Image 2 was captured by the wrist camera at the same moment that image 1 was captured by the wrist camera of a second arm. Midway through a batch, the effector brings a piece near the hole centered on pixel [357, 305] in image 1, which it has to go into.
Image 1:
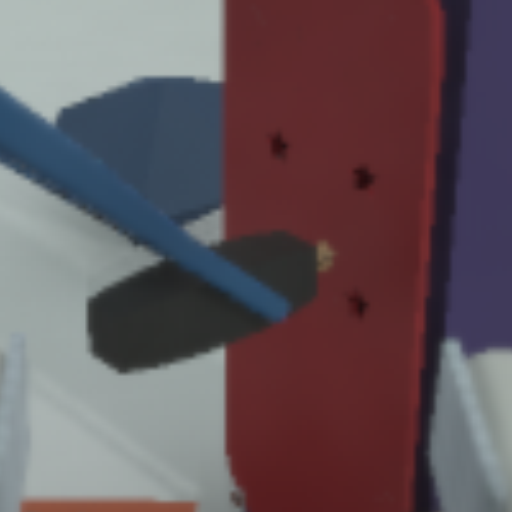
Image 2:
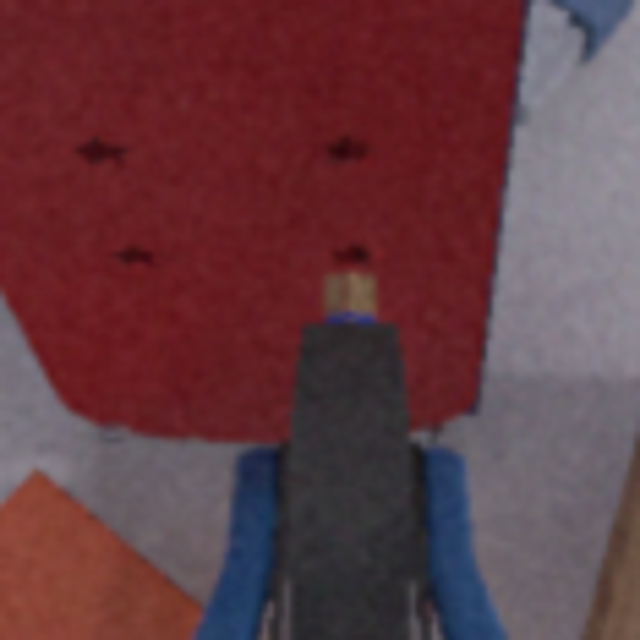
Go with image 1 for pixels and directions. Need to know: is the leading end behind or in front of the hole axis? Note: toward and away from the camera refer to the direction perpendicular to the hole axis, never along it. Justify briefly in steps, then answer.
Image 1: leading end at [326, 254], hole at [357, 305]
Image 2: leading end at [350, 280], hole at [353, 255]
Let g be the gap along the axis, d the offset away from image 1's camera, and s the offset downward in image 1
s ≈ -10.3 mm
In image 1 it looks 2.0 mm out along the axis: 0.78 g + 0.63 d + 0.02 s = 2.0
In image 2 it looks -0.3 mm across the axis (right is positive): -0.84 d + 0.54 s = -0.3
Solving: g = 7.9 mm, d = -6.3 mm
=> in front
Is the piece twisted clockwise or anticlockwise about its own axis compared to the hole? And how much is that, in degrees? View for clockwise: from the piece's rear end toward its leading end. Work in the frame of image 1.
Unclear from this view: somewhere between 31° clockwise and 13° anticlockwise. I'd look again from closer, or from another side.
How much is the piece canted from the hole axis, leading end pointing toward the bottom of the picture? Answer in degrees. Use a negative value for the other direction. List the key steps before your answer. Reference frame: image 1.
Leading end at [326, 254]
30 mm back along its center line: [189, 305]
If it were straight, that would be at [188, 299]
The difference has a component of 5.3 px toward the bottom of the picture
At about 6.12 px/mm, that's 5.3 / 6.12 = 0.9 mm
Its rear end leans asin(0.9 / 30) = 2° that way, so its leading end points toward the top of the picture
=> -2
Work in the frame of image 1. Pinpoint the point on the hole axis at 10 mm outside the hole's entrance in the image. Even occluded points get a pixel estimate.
[315, 320]
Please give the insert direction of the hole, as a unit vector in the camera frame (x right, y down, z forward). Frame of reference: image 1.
[0.81, -0.30, 0.50]
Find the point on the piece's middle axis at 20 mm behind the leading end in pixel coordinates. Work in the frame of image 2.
[350, 481]
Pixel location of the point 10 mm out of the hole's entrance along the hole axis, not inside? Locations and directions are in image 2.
[353, 345]
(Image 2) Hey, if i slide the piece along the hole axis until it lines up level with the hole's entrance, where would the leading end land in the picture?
[350, 206]
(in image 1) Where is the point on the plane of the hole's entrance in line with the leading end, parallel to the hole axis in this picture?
[360, 243]
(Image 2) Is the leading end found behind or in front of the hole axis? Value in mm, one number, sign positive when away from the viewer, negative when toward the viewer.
-12.0
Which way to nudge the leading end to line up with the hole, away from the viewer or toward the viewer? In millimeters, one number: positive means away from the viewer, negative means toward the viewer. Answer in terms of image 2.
12.0
